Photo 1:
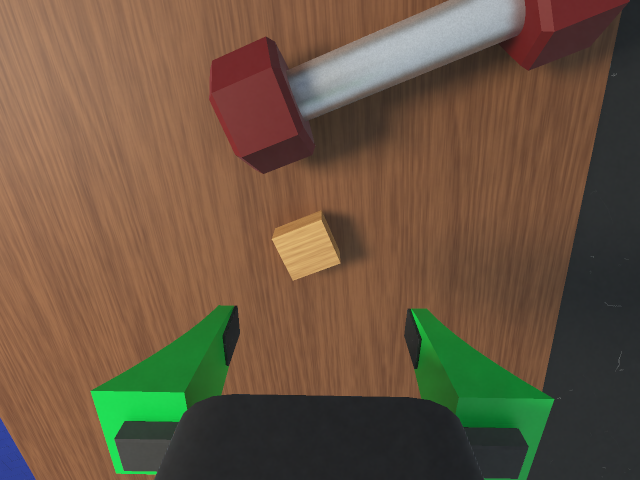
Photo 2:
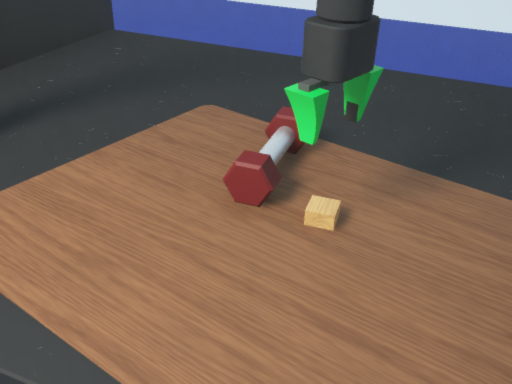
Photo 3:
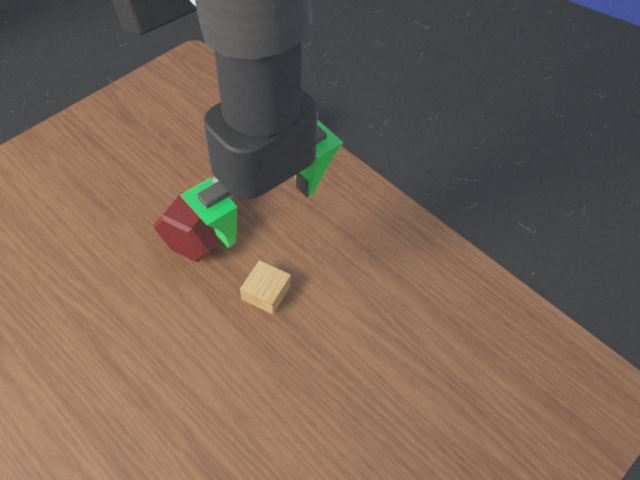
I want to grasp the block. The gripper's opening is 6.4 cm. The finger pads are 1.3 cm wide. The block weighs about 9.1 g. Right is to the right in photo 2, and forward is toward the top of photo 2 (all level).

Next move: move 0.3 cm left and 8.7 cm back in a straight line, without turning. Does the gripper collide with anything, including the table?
No.
